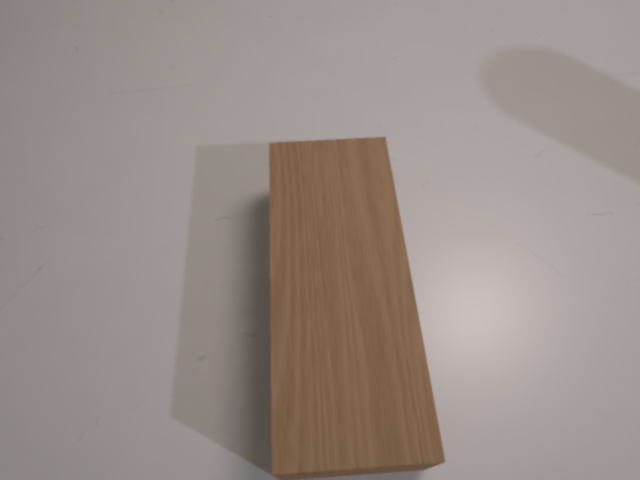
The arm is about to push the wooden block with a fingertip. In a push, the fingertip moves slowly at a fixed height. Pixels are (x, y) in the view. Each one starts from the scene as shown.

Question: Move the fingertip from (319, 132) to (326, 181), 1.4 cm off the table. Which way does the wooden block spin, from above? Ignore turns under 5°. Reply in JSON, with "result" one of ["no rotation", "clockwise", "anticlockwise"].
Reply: {"result": "no rotation"}

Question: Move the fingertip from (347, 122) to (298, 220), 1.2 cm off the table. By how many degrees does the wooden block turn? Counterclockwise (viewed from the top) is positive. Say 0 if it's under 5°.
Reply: 10

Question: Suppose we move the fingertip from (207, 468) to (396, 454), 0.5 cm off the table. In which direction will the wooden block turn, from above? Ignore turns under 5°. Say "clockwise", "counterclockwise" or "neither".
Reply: counterclockwise

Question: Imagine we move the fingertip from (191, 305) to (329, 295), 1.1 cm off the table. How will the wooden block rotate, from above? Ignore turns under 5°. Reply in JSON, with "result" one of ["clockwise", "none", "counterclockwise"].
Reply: {"result": "none"}
